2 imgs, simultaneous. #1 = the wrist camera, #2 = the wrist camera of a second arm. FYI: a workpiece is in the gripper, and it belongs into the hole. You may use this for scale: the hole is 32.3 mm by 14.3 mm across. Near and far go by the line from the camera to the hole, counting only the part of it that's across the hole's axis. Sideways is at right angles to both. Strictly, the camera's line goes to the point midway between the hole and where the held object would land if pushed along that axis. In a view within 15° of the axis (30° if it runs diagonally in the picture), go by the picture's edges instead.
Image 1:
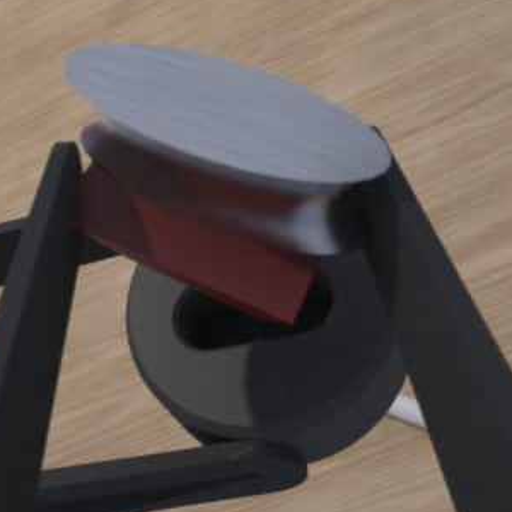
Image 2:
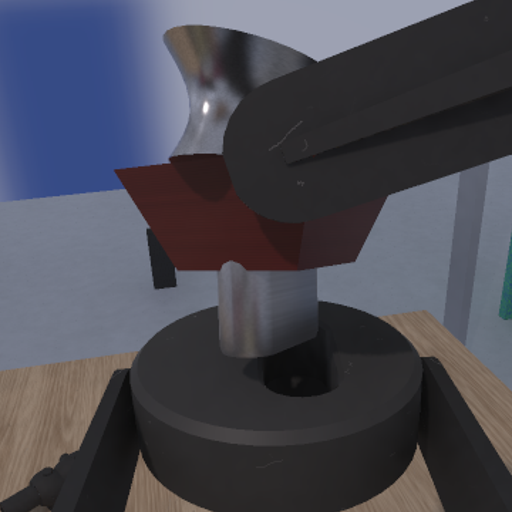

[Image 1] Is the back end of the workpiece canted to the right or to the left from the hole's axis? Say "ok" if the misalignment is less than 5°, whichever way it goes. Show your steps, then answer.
Tip at (220, 276)
50 mm back along its center line: (212, 107)
If it were straight, that would be at (123, 117)
The difference has a component of 79.9 px to the right
At about 6.39 px/mm, that's 79.9 / 6.39 = 12.5 mm
Its back end leans asin(12.5 / 50) = 14° that way, so its tip points to the left
=> right
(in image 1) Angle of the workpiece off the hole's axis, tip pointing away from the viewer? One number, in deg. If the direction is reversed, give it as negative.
8
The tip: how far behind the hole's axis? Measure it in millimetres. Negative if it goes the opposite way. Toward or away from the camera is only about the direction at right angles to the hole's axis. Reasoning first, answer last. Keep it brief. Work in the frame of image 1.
Image 1: tip at (220, 276), hole at (251, 305)
Image 2: tip at (272, 343), hole at (297, 351)
Let g be the gap along the axis, d the offset away from image 1's camera, and s the offset to the right in image 1
s ≈ -2.4 mm
In image 1 it looks 7.9 mm out along the axis: 0.52 g + 0.86 d + 0.01 s = 7.9
In image 2 it looks 1.5 mm out along the axis: 0.88 g - 0.22 d + 0.42 s = 1.5
Solving: g = 4.5 mm, d = 6.5 mm
=> 6.5
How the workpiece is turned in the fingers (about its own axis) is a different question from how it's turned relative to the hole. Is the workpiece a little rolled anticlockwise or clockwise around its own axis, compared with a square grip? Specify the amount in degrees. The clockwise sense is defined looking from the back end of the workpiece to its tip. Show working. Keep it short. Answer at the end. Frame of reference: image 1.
Across its tip, its midline runs from (163, 250) to (281, 303)
Square in the fingers, that would run from (155, 278) to (285, 273)
So it's rolled about 29° clockwise
=> 29° clockwise
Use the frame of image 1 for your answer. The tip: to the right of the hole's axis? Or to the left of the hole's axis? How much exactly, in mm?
2.4 mm left
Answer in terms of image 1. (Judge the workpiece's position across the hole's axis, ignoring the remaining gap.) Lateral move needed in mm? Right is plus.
2.4 mm
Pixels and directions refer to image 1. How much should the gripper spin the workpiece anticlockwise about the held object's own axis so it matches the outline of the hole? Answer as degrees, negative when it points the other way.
29
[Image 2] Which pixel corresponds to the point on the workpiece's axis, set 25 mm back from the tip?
(269, 212)
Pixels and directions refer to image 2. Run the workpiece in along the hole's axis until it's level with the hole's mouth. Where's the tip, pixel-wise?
(273, 364)
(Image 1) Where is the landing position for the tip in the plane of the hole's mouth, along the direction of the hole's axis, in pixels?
(226, 286)
